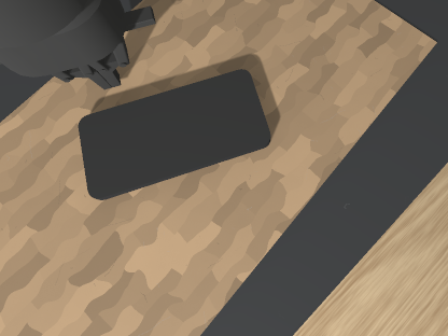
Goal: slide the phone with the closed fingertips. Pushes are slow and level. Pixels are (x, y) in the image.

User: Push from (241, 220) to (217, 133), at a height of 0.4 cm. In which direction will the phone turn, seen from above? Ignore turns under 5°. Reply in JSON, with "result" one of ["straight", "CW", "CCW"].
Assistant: {"result": "CCW"}
